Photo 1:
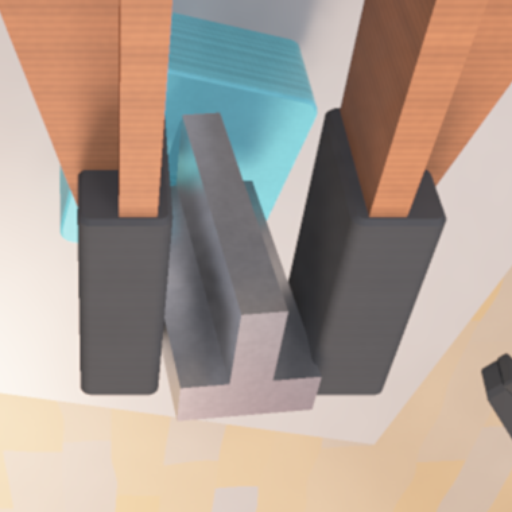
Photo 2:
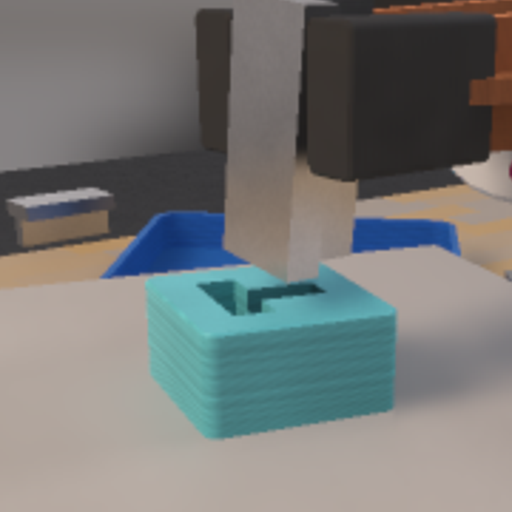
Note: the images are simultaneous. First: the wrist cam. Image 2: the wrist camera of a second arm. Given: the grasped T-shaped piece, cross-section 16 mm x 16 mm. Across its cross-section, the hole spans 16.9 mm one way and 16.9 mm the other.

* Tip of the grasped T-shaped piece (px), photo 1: (195, 168)
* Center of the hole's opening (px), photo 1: (181, 177)
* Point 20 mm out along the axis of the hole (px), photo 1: (193, 273)
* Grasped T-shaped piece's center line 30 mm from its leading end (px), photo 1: (241, 324)
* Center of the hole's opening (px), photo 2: (267, 293)
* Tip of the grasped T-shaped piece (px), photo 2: (298, 257)
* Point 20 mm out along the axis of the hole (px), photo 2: (266, 156)
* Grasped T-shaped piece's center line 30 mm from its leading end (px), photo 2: (313, 47)
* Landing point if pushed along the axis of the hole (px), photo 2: (298, 289)
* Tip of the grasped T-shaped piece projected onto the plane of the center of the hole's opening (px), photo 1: (192, 146)

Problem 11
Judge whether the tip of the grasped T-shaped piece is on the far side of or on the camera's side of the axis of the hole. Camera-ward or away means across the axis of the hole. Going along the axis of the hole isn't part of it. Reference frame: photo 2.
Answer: Far side

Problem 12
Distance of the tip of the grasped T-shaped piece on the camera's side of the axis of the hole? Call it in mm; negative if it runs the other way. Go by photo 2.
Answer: -1.9

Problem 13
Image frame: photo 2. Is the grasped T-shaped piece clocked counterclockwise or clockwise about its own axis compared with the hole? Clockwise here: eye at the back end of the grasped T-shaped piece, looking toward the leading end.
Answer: Counterclockwise

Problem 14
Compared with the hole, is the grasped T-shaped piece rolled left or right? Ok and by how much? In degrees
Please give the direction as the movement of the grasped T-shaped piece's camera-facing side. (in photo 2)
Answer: Right, 13 degrees

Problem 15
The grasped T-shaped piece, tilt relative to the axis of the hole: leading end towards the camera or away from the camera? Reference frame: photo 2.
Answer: Away

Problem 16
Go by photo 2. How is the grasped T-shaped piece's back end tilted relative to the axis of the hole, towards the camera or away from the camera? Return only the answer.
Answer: Towards

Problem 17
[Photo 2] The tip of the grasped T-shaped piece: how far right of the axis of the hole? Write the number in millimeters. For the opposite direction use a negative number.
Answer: +4.6

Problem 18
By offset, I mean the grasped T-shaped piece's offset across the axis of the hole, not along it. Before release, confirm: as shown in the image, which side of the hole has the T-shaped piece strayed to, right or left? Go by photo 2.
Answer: Right

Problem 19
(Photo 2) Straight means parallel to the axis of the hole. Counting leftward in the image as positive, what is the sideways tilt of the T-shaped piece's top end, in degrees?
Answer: -4°

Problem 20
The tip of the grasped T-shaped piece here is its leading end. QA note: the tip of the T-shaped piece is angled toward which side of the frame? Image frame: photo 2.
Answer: Left

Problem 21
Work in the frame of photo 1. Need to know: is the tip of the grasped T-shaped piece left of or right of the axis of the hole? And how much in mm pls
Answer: Right, 2.0 mm

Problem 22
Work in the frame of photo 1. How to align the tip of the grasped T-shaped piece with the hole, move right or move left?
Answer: Left
